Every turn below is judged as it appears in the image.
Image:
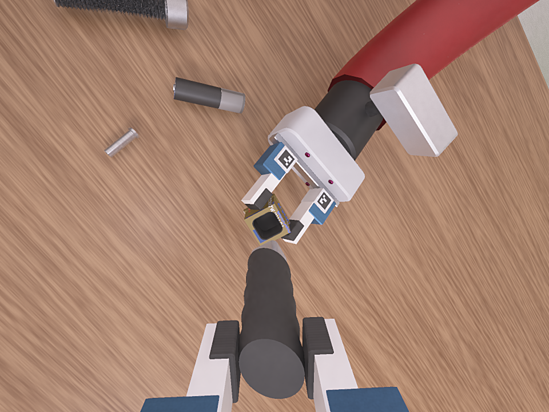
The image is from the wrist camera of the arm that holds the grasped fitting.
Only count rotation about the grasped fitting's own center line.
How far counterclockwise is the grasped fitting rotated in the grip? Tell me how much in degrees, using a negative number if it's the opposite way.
27
